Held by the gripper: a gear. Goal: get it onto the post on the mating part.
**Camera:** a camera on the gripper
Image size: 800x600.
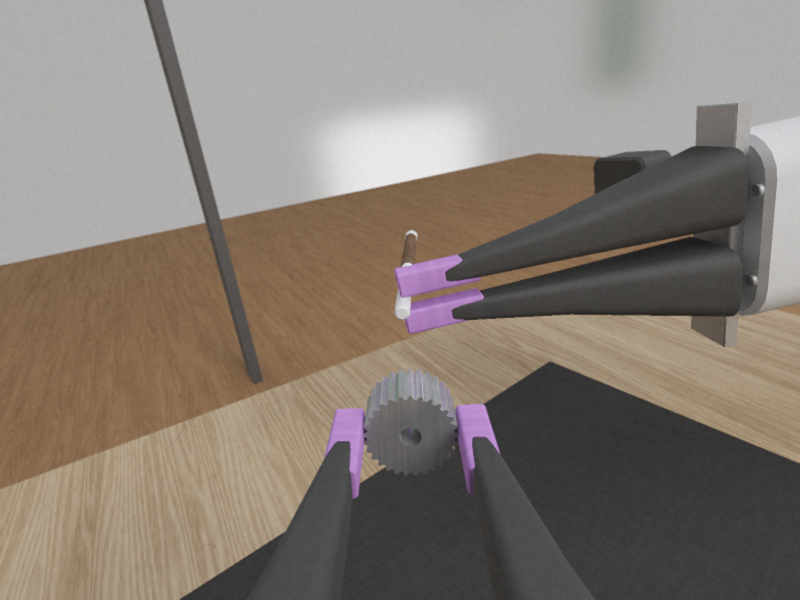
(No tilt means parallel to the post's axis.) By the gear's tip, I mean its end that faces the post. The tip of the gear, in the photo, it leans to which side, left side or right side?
left

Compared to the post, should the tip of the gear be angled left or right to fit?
Right.

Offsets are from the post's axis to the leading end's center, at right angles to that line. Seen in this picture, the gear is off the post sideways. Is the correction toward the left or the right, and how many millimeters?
Toward the left, 5.4 mm

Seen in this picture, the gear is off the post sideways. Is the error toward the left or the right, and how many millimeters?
Toward the right, 5.4 mm

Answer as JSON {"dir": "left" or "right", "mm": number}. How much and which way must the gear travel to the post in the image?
{"dir": "left", "mm": 5.4}

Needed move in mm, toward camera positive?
26.8 mm

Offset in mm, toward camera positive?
-26.8 mm

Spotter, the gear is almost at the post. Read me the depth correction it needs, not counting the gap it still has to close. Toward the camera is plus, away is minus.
+26.8 mm
